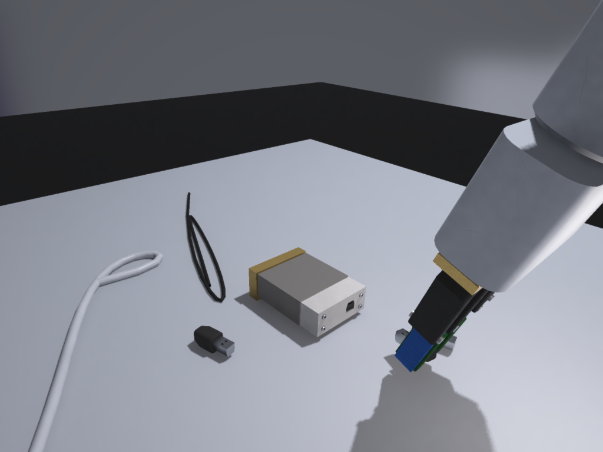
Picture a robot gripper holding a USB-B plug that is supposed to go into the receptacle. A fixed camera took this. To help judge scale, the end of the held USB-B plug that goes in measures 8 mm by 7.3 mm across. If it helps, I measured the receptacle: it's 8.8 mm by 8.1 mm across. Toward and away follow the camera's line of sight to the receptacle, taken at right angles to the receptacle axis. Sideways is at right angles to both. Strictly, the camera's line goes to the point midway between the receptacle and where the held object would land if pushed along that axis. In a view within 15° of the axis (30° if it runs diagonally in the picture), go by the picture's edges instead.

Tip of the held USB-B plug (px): [399, 334]
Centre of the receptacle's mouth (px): [350, 306]
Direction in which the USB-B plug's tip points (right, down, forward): [-0.47, -0.21, 0.86]
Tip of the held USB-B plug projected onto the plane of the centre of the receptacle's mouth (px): [350, 305]
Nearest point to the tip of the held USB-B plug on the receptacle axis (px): [399, 335]
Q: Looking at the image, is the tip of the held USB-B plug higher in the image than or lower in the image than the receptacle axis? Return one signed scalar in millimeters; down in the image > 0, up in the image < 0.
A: -0.8
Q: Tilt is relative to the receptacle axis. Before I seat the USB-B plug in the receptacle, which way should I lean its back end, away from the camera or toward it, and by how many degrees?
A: Away from the camera, by 19 degrees.
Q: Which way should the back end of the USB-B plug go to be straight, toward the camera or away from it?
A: Away from the camera, by 19°.
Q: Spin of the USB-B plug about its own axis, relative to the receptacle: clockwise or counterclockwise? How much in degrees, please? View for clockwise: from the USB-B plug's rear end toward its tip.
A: Hard to tell from this view: somewhere between 13° clockwise and 26° counterclockwise. I'd look again from closer, or from another side.
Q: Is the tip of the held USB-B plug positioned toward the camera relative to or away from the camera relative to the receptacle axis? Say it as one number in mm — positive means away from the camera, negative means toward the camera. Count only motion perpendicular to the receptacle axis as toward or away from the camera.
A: -0.4
